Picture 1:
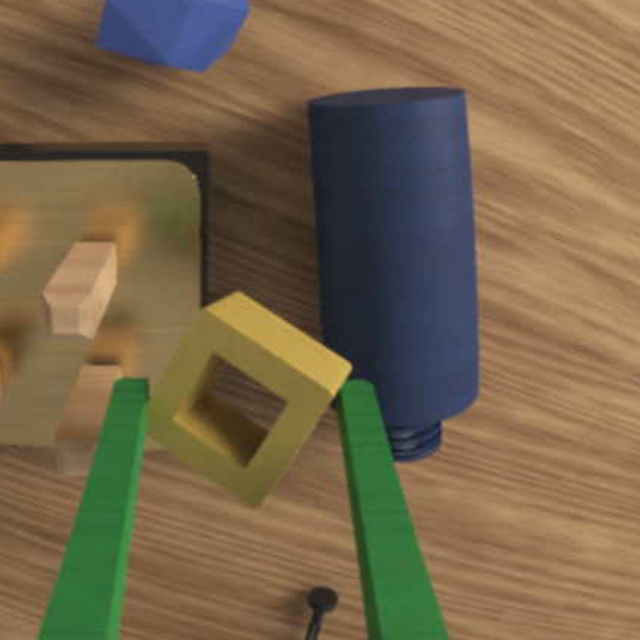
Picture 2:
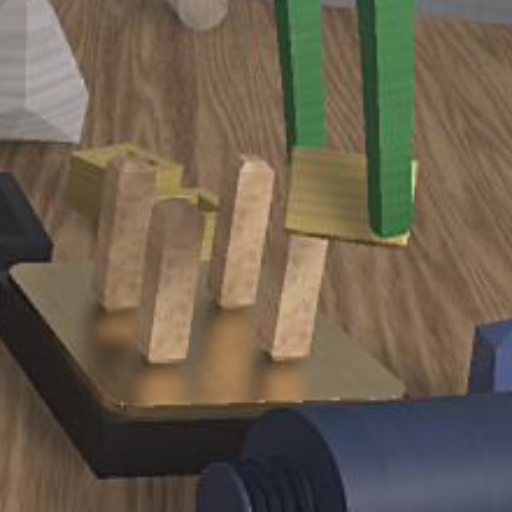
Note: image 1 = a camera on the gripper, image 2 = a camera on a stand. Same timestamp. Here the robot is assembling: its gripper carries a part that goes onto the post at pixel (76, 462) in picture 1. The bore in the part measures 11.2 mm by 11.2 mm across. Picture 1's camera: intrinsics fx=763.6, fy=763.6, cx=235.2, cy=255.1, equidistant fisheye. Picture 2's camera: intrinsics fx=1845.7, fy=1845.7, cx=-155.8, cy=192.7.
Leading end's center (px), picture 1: (260, 382)
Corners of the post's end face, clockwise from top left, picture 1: (63, 451), (88, 452), (90, 473), (65, 472)
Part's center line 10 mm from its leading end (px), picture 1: (237, 403)
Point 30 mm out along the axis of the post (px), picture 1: (37, 588)
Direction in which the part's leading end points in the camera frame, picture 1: [0.32, -0.12, 0.94]
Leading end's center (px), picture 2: (341, 239)
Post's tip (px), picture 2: (180, 202)
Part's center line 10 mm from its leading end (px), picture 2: (349, 178)
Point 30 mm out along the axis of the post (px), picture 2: (204, 37)
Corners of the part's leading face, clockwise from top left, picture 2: (280, 228), (406, 246), (398, 249), (280, 233)
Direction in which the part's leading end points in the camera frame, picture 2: [-0.15, 0.99, -0.03]
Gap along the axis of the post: 3.7 mm
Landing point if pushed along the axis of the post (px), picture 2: (337, 260)
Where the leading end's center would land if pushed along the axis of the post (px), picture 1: (259, 371)

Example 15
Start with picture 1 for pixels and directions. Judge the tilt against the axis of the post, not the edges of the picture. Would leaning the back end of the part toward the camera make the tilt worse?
Yes

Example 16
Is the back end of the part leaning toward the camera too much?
Yes

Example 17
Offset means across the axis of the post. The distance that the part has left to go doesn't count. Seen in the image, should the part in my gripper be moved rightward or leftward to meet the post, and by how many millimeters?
Leftward, 25.1 mm

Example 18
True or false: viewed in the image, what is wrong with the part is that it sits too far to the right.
True

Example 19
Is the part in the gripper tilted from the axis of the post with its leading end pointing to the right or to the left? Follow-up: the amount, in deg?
21° right

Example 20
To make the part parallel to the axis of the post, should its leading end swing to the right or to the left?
Left

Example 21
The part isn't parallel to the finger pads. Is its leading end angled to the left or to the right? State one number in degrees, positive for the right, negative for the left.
+18

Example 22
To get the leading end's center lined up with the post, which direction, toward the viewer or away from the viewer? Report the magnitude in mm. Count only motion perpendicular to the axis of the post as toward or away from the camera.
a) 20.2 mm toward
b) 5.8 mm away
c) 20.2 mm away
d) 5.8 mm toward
c

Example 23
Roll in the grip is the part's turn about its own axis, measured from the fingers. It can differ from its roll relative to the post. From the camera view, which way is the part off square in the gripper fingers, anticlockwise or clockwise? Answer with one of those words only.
clockwise

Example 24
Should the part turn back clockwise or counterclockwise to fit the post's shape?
counterclockwise

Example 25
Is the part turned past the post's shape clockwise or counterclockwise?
clockwise
